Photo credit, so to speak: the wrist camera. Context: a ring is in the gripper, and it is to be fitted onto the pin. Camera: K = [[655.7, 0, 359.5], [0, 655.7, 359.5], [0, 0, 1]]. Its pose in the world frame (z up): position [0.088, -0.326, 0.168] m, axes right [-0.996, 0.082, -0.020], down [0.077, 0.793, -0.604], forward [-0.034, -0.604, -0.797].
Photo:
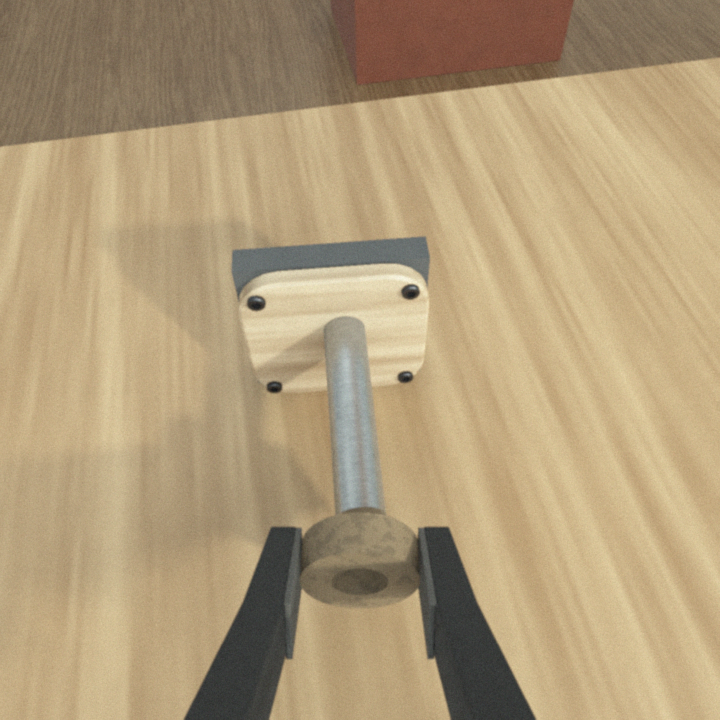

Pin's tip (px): (361, 517)
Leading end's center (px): (360, 542)
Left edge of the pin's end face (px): (335, 520)
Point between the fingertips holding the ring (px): (360, 551)
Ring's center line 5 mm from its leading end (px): (360, 563)
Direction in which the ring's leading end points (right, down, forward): [0.00, -0.71, 0.71]
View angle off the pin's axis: 66°
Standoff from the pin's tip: 5.7 mm
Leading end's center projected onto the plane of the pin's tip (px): (357, 518)
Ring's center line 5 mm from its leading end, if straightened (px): (361, 564)
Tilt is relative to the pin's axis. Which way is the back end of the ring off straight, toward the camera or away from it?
Toward the camera, by 8°.
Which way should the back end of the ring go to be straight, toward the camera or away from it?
Away from the camera, by 8°.
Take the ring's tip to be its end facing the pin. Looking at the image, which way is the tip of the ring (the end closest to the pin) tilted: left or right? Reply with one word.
right
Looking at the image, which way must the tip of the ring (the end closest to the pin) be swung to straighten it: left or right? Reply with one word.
left
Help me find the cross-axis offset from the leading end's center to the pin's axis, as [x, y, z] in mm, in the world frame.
[-0.7, 0.0, 0.1]
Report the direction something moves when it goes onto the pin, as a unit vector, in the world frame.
[0.00, -1.00, 0.00]
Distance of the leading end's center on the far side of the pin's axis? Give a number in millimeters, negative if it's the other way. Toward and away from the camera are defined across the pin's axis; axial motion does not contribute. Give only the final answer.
0.1
